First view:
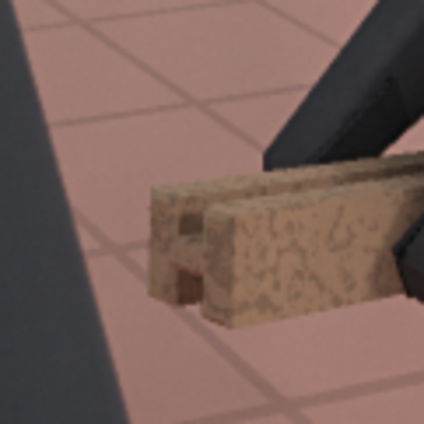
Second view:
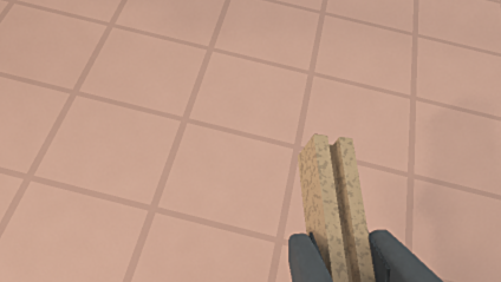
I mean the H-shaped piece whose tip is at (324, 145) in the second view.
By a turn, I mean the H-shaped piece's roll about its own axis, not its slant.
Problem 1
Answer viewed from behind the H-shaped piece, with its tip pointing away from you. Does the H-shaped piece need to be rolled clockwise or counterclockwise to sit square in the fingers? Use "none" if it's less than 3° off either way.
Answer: Counterclockwise

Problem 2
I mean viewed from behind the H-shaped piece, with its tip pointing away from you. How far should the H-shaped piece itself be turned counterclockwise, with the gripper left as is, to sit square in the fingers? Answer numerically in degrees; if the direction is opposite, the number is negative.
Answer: 15.5

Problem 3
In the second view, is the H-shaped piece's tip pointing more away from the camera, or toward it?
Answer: Away

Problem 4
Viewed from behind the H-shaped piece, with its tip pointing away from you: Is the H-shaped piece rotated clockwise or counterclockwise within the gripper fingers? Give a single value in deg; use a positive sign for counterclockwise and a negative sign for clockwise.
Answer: -15.5

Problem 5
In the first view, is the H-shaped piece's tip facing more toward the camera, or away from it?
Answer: Toward
